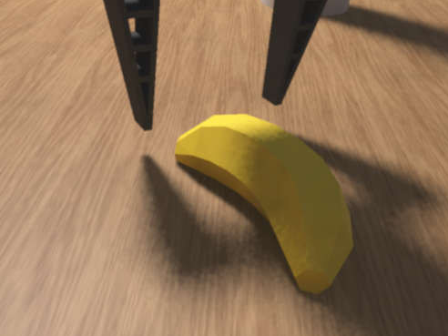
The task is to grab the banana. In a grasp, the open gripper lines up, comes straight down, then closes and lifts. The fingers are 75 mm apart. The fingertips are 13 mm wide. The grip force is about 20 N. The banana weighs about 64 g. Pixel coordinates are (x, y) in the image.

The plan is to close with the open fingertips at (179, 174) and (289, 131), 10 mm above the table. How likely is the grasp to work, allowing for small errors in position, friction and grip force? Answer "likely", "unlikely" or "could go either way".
likely
